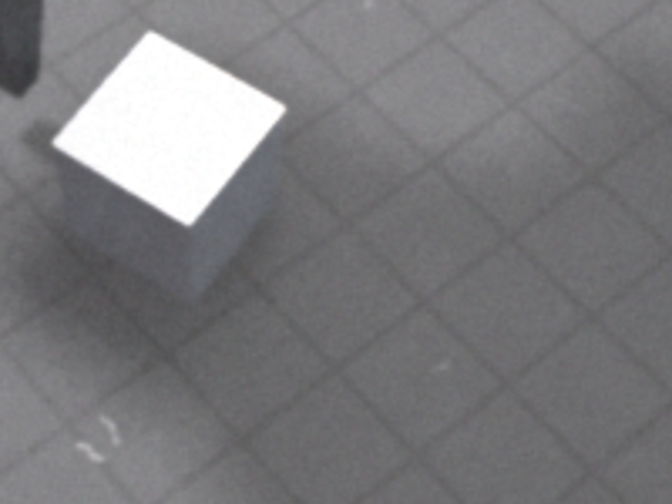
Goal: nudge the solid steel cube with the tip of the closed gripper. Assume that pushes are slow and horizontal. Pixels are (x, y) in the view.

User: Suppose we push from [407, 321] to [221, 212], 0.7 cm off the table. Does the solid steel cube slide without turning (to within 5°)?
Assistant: Yes
